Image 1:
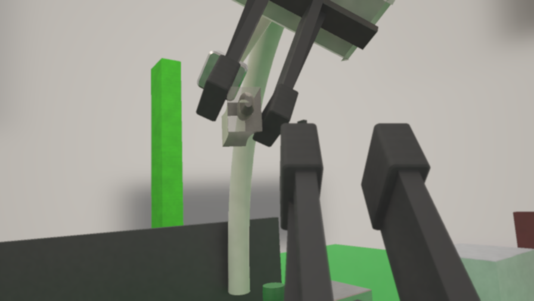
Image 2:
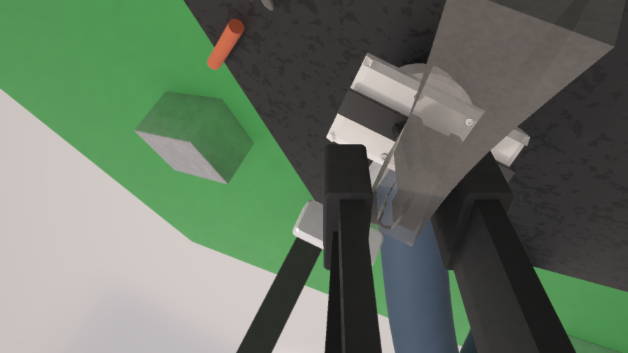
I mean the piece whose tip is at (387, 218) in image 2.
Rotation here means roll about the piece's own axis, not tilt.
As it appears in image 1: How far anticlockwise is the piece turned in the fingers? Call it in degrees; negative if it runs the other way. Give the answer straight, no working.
26
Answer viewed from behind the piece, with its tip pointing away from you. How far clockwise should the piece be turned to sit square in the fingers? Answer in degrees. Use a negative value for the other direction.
-26
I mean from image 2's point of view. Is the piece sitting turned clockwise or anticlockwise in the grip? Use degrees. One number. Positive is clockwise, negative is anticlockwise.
26
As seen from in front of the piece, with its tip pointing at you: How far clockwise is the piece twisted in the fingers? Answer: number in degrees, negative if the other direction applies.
-26
